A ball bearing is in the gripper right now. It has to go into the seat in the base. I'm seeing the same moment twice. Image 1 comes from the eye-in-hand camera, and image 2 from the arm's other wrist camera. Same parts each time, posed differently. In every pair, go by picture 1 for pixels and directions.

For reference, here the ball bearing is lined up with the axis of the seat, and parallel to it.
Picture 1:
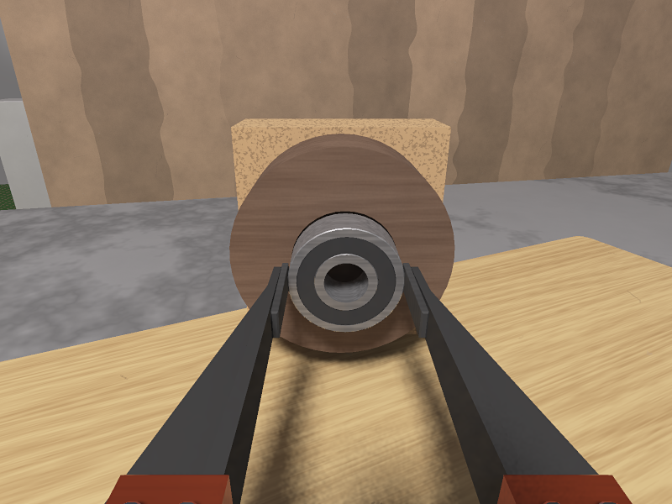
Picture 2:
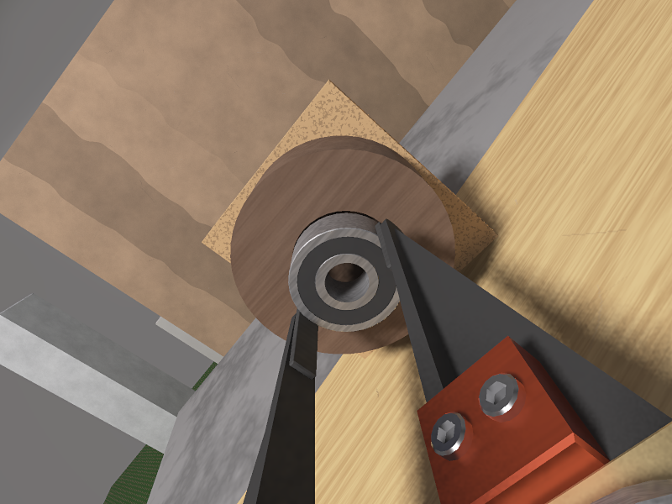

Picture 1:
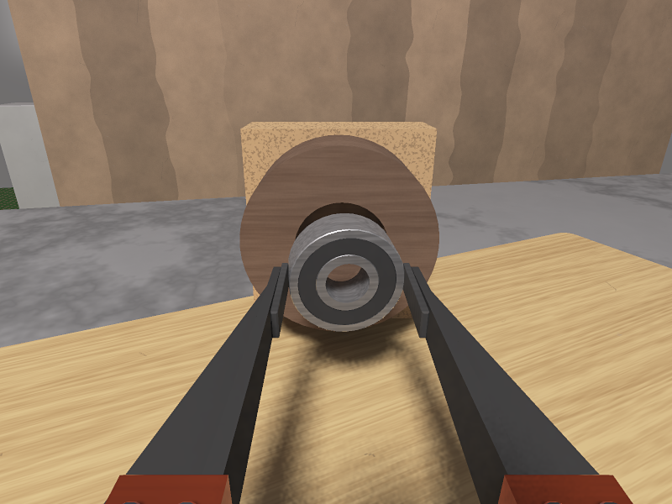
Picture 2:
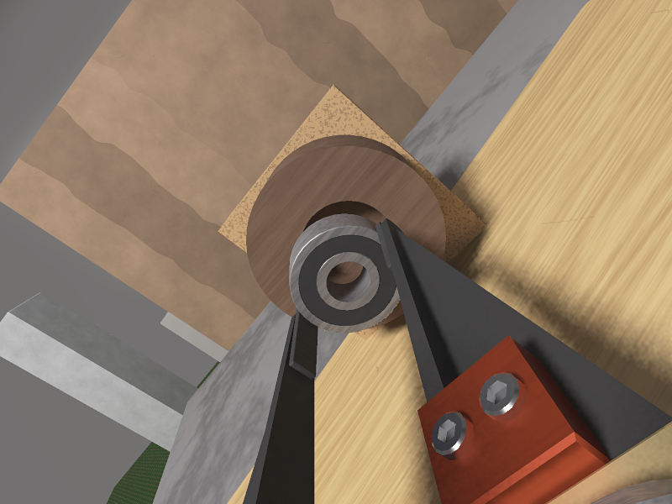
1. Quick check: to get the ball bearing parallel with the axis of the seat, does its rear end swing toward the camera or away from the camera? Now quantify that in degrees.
toward, 3 degrees

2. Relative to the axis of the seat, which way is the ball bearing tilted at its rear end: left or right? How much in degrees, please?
right, 6 degrees

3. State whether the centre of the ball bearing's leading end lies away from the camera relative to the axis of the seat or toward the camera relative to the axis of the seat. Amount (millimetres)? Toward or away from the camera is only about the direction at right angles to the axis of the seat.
toward, 3.1 mm

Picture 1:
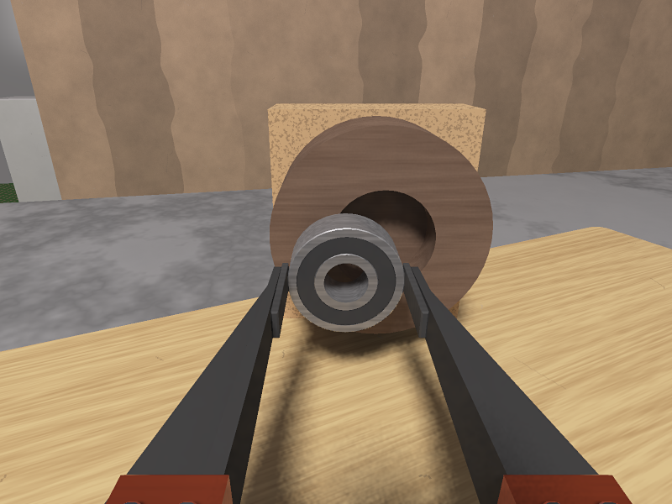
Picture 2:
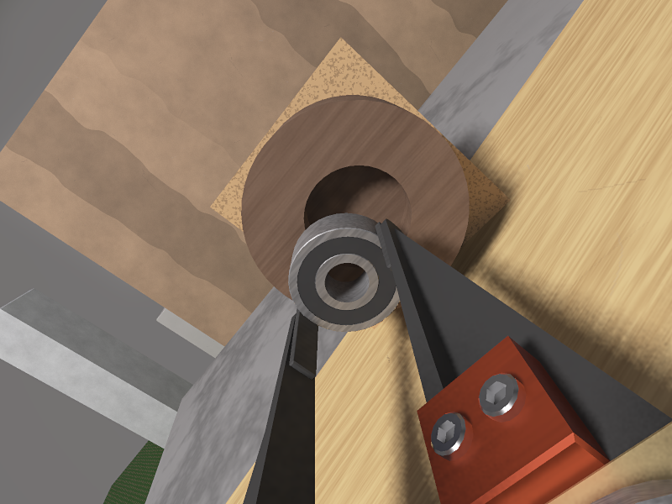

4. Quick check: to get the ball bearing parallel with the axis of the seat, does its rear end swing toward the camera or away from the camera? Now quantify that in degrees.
0 degrees

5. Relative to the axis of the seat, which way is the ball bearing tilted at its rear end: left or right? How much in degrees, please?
0 degrees

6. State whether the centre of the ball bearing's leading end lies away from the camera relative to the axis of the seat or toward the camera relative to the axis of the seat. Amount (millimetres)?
away, 3.5 mm

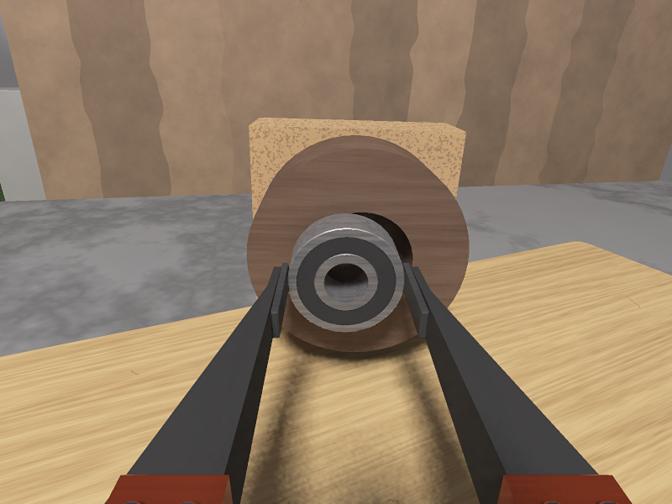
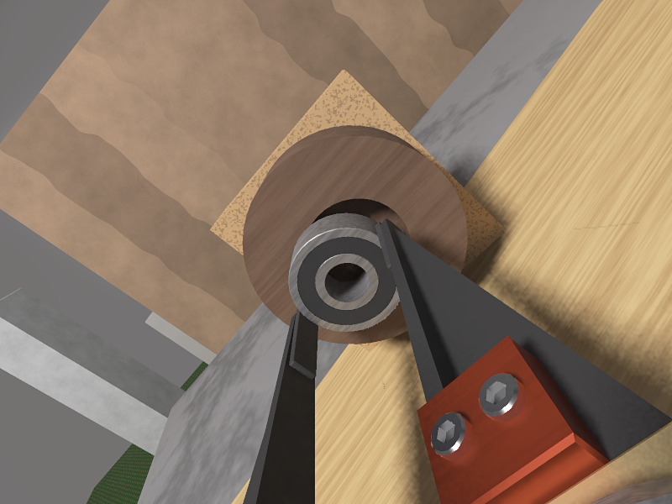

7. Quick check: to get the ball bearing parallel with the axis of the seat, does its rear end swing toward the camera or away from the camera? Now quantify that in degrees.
0 degrees

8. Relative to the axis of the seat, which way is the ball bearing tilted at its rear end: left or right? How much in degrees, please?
left, 1 degree

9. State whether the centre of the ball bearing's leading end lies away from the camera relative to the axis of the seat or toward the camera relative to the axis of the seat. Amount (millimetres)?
toward, 1.9 mm

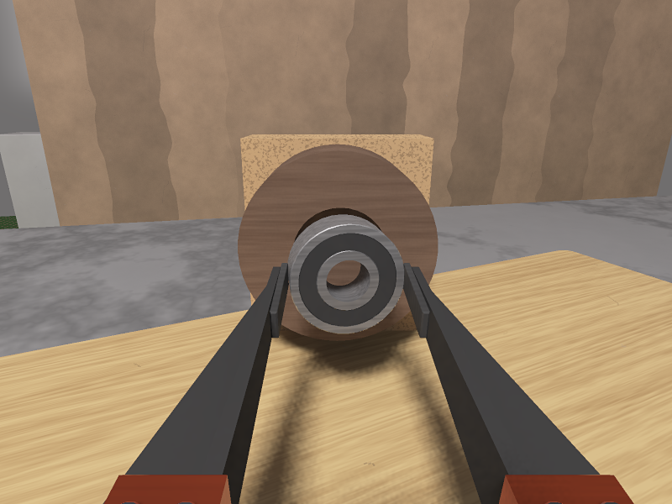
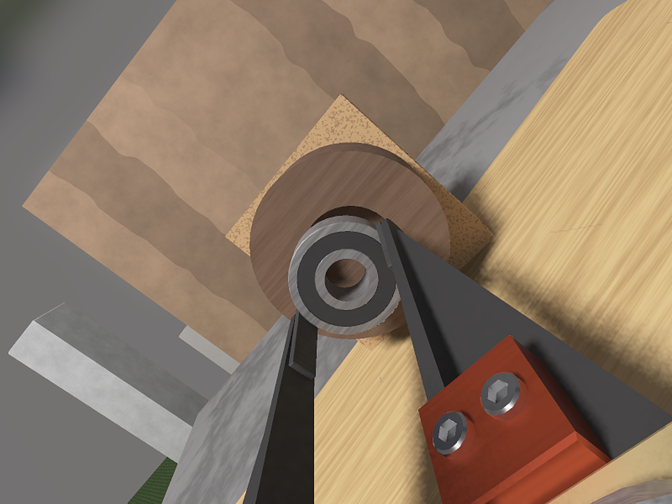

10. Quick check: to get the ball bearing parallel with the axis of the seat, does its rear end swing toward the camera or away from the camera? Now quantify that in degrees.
away, 1 degree

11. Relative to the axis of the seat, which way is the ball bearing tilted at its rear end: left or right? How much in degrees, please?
right, 8 degrees

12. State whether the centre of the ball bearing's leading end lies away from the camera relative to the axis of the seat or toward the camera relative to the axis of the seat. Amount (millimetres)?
toward, 2.5 mm

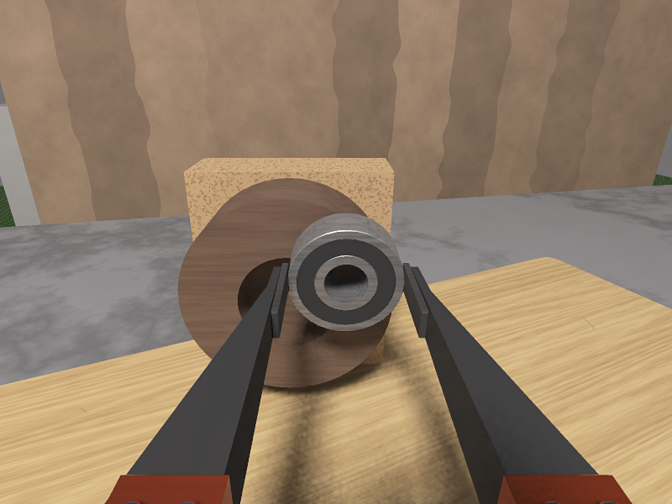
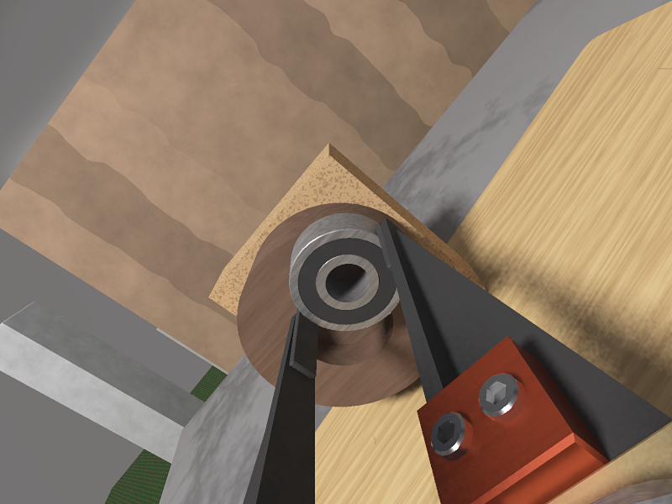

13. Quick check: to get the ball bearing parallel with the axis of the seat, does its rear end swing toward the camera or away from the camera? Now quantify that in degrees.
toward, 3 degrees

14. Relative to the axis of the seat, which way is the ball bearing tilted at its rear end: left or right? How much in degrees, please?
0 degrees

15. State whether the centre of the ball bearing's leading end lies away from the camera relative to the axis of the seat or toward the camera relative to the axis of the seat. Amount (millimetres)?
toward, 21.0 mm
